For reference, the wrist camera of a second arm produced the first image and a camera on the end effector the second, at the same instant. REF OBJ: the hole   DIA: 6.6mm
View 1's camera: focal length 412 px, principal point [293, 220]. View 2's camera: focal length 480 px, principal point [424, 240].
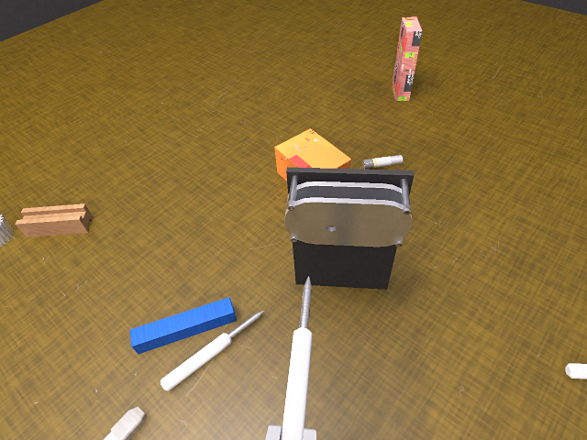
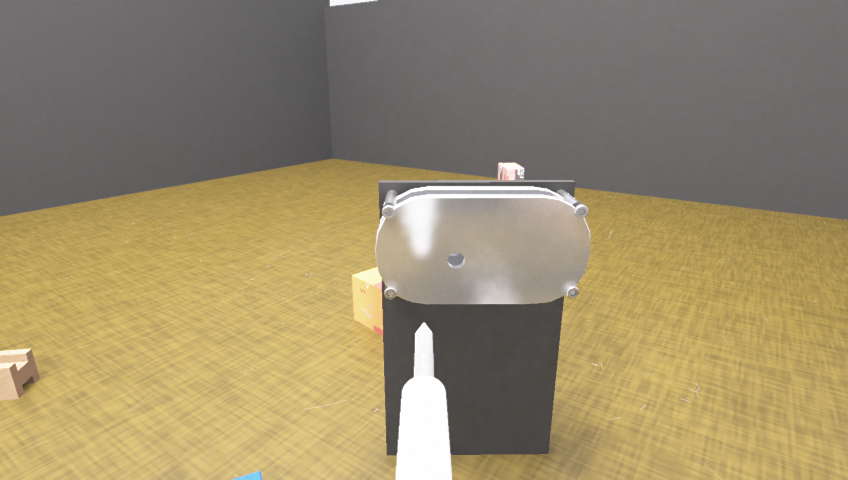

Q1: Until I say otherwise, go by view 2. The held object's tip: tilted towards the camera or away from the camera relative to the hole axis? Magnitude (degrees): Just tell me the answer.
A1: 2° away
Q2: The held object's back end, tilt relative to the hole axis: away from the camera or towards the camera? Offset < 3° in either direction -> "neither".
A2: neither
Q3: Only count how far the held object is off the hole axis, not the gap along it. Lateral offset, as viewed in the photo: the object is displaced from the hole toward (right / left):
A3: Left
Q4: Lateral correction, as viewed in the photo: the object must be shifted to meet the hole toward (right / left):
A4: Right
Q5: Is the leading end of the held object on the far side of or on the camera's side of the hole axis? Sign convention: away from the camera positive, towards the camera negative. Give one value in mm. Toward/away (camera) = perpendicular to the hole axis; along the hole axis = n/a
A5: 7.9
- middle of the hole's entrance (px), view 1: [331, 228]
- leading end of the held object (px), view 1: [308, 276]
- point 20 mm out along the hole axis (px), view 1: [330, 253]
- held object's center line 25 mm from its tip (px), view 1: [305, 312]
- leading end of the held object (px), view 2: [423, 323]
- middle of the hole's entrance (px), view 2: [456, 260]
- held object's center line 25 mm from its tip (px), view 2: [423, 365]
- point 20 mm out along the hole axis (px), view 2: [460, 281]
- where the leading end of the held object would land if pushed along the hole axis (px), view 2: [423, 283]
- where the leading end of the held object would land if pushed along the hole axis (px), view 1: [312, 236]
